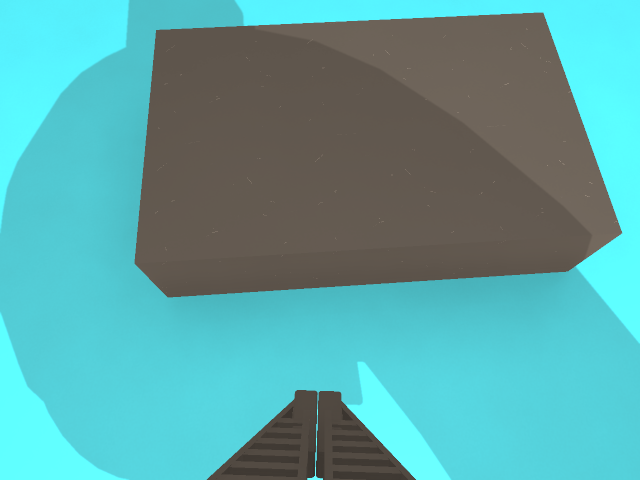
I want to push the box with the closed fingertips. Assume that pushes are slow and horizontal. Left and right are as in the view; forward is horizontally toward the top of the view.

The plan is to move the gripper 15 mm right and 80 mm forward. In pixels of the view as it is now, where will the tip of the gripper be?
[359, 165]

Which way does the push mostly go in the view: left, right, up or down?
up

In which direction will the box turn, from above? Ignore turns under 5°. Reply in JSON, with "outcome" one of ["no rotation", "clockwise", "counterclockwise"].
{"outcome": "no rotation"}

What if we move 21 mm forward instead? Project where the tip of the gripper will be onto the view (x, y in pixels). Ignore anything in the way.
[317, 331]

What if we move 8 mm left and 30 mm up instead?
[281, 391]
